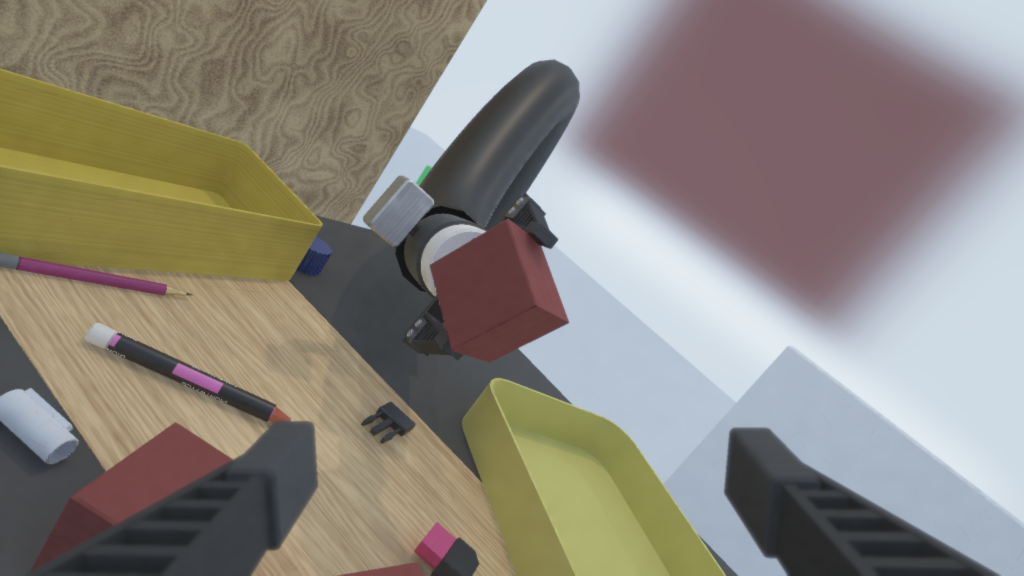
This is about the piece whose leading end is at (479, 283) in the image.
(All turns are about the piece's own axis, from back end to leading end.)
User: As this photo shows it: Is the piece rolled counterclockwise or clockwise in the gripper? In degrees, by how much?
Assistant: 30° clockwise
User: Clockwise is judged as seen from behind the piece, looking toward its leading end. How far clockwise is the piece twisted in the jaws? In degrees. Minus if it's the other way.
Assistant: -30
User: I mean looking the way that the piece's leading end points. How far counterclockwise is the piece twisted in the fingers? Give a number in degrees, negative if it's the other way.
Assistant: 30
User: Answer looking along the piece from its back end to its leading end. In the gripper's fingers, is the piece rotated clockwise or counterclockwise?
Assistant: Counterclockwise
